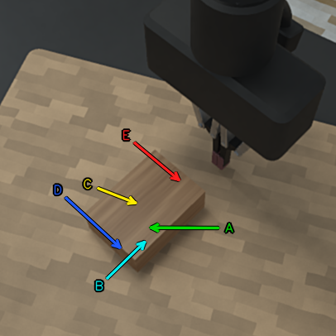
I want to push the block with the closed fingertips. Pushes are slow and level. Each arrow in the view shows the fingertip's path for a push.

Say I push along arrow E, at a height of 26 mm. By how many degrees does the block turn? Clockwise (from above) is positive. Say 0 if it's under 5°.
34
